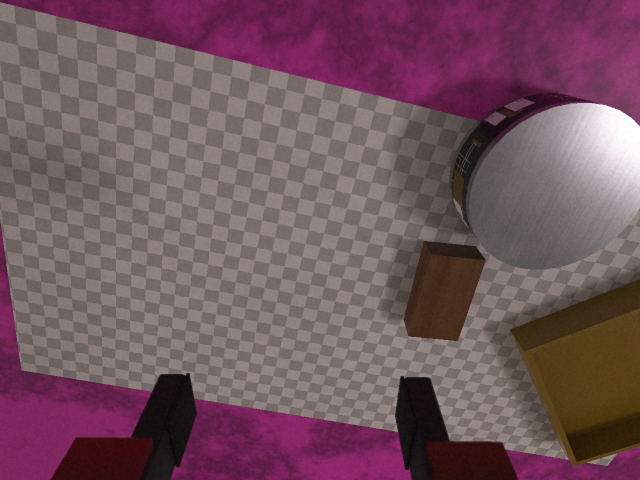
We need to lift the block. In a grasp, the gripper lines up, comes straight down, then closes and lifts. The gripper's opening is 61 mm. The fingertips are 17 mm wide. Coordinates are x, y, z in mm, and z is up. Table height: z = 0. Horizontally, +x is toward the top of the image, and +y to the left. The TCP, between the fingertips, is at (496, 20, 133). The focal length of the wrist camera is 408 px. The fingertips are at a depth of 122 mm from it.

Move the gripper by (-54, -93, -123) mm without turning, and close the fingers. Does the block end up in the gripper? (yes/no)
yes

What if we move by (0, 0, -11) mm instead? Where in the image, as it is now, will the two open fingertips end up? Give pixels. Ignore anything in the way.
(202, 365) and (392, 368)

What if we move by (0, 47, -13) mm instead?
(59, 362) and (246, 364)

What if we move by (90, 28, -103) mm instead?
(164, 46) and (309, 48)

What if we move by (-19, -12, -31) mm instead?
(254, 365) and (411, 367)
